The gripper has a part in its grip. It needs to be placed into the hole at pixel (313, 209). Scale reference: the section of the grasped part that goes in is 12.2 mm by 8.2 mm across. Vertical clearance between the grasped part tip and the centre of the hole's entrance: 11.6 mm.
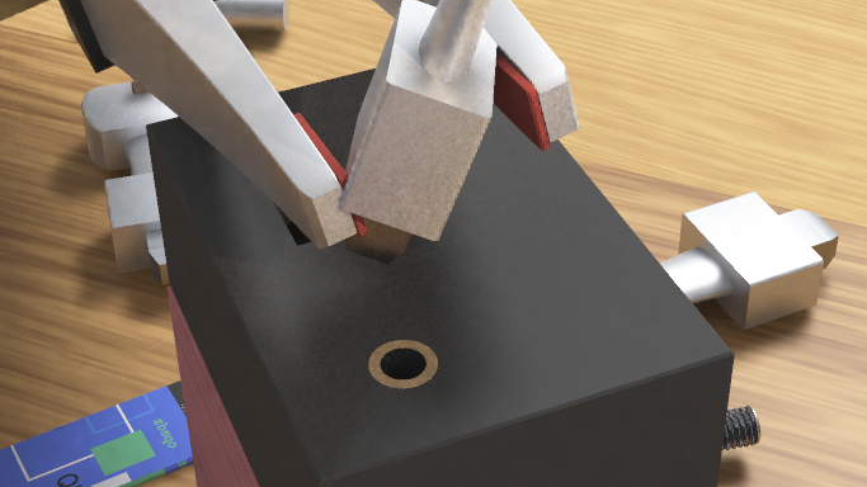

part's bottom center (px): (369, 240)
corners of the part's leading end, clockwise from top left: (352, 217), (393, 231), (387, 264), (346, 249)
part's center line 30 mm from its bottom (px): (446, 49)
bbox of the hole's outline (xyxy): [267, 175, 361, 245]
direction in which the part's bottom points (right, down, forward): [-0.32, 0.81, 0.48]
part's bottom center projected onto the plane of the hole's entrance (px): (373, 305)
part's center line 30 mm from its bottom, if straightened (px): (360, 53)

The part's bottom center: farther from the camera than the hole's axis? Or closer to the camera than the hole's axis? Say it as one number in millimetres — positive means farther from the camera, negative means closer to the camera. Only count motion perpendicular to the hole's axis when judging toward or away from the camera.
-22.0

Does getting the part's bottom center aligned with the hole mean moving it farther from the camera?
yes

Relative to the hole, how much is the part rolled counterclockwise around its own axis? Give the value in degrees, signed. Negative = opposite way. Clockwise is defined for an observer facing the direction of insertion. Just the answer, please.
-28

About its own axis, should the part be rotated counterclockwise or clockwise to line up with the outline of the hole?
counterclockwise

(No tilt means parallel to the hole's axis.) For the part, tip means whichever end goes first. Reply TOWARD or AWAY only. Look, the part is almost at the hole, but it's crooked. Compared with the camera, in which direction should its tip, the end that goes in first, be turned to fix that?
AWAY

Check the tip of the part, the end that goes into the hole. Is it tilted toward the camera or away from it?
Toward the camera

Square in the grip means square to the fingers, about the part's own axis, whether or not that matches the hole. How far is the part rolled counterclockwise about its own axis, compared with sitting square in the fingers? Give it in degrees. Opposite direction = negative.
-31

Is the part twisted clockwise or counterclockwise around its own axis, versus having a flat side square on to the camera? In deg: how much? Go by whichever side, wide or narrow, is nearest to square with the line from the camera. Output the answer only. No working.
counterclockwise, 6°
